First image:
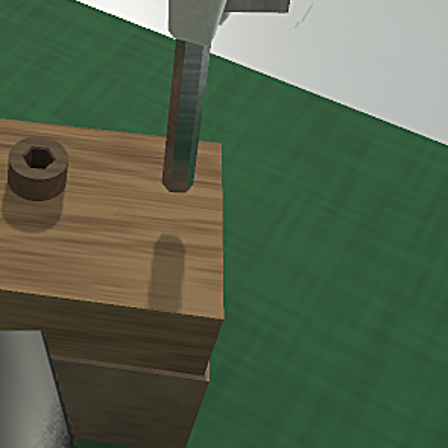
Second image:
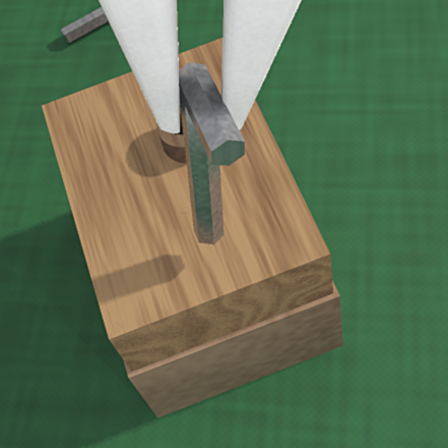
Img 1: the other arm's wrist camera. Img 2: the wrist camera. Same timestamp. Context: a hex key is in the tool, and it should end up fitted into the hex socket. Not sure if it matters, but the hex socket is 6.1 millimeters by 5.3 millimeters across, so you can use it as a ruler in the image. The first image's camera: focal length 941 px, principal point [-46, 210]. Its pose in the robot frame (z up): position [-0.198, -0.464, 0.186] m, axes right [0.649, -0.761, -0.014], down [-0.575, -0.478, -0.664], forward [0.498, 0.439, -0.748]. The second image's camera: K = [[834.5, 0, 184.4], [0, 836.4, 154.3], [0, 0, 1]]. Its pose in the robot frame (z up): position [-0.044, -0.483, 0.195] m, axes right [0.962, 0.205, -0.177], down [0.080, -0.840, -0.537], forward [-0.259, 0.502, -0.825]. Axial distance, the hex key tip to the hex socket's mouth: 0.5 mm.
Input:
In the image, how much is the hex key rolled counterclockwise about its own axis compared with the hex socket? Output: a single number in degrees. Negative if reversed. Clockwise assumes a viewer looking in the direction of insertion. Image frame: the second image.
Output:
1.1
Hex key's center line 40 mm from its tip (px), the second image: [196, 86]
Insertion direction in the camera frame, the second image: [0.18, 0.54, 0.82]

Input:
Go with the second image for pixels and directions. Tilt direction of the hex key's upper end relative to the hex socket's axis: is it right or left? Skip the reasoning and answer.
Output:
Right
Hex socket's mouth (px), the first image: [38, 157]

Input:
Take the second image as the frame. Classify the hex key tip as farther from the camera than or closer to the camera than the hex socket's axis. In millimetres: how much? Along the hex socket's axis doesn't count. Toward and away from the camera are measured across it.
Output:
Closer, 27 mm

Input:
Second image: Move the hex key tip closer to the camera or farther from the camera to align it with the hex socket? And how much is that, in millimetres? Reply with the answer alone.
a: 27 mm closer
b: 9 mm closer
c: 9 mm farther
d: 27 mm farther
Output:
d
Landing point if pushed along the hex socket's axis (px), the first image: [176, 187]

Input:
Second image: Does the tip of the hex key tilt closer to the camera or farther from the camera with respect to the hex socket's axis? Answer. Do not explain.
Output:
Closer
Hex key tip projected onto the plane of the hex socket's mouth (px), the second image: [209, 235]
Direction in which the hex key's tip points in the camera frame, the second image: [0.07, 0.64, 0.77]
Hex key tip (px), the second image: [208, 233]
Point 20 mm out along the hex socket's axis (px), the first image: [44, 79]
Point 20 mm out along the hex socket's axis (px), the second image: [165, 62]
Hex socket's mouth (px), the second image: [184, 123]
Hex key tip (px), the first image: [177, 185]
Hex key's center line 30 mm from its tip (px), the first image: [193, 46]

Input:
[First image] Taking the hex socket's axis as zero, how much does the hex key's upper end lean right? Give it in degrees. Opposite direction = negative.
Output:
-4.5

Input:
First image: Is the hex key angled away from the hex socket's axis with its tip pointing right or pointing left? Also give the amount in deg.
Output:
Right, 4.5 degrees

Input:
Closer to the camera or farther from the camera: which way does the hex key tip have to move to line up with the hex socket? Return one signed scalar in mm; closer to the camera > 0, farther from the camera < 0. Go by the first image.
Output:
-3

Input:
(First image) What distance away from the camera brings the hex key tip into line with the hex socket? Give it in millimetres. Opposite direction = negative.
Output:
3
